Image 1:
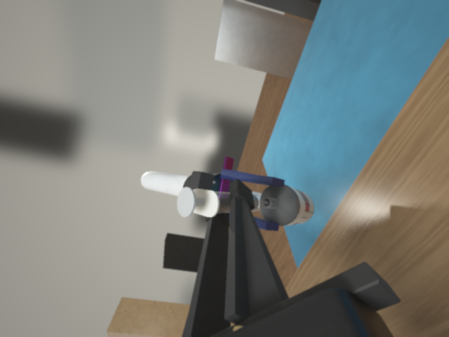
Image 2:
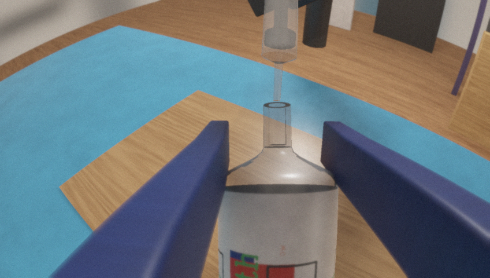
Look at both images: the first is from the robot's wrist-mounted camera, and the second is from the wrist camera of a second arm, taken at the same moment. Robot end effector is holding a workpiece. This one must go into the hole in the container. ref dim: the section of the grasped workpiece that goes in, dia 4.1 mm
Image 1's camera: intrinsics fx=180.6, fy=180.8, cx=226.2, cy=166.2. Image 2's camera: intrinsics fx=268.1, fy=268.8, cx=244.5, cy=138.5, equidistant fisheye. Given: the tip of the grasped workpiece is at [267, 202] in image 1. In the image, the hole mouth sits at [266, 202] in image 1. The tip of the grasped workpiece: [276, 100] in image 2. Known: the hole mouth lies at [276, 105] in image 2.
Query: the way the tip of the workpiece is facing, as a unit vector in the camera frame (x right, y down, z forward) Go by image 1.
[0.69, 0.15, 0.71]
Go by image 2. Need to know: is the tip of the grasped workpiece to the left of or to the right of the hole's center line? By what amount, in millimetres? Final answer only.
0.1 mm left
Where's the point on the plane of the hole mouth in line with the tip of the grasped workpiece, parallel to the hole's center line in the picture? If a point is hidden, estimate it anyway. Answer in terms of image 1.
[267, 202]
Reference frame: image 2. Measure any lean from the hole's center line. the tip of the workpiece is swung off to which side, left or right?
left
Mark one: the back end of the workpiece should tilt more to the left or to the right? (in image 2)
left
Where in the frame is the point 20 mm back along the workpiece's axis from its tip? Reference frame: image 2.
[279, 59]
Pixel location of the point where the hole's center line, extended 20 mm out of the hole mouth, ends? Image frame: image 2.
[275, 64]
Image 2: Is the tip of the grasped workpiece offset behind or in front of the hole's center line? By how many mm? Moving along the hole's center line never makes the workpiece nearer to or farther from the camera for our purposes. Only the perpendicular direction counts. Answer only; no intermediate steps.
1.7 mm behind
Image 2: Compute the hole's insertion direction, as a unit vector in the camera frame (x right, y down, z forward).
[0.00, 0.99, -0.10]
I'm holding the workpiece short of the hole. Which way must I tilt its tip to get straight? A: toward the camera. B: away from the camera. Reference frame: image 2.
A
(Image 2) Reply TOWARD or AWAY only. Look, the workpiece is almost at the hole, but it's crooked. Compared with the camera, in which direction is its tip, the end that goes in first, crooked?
AWAY
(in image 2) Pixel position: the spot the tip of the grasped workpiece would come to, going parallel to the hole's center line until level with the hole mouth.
[276, 105]
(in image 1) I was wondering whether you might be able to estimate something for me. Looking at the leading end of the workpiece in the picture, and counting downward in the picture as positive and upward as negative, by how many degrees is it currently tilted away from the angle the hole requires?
-3.7°
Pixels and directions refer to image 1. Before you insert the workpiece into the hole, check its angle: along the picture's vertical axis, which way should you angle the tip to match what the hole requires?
Down
